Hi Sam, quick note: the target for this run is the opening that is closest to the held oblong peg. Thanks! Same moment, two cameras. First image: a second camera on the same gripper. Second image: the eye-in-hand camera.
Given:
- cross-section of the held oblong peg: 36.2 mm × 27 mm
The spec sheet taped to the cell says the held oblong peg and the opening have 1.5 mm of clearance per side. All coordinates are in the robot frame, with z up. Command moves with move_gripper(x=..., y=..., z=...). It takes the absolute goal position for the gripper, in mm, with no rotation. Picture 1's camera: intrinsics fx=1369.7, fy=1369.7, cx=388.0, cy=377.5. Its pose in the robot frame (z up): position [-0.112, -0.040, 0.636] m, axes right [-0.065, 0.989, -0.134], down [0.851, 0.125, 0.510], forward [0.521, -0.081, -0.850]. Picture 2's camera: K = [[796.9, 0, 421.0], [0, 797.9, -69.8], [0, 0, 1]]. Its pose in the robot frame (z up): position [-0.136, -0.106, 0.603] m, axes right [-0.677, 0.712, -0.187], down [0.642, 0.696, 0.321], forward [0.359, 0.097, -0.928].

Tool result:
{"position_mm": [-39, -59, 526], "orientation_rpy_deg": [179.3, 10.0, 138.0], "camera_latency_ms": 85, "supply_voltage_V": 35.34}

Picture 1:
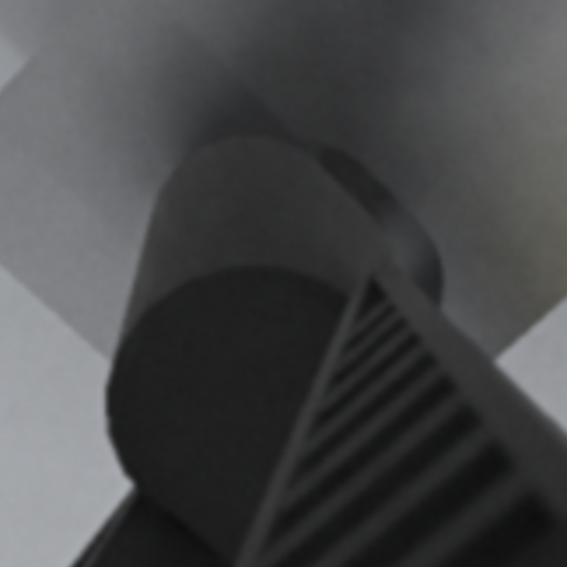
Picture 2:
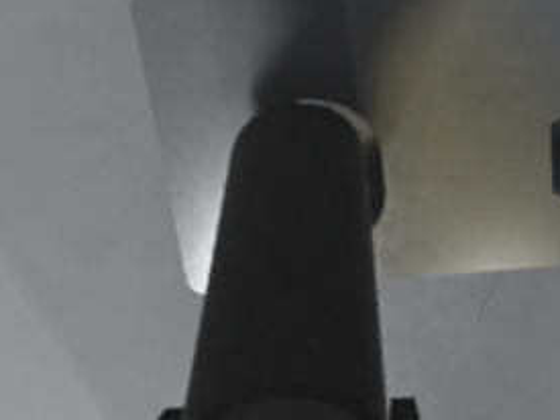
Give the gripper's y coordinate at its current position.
-59

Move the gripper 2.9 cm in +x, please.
move_gripper(x=-10, y=-59, z=526)

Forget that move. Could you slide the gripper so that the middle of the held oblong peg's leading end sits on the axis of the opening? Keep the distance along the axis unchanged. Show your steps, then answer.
Now at [-39, -59, 526]
Move by [3, 6, 0]
x: -39 + 3 = -36
y: -59 + 6 = -53
z: 526 + 0 = 526
=> move_gripper(x=-36, y=-53, z=526)
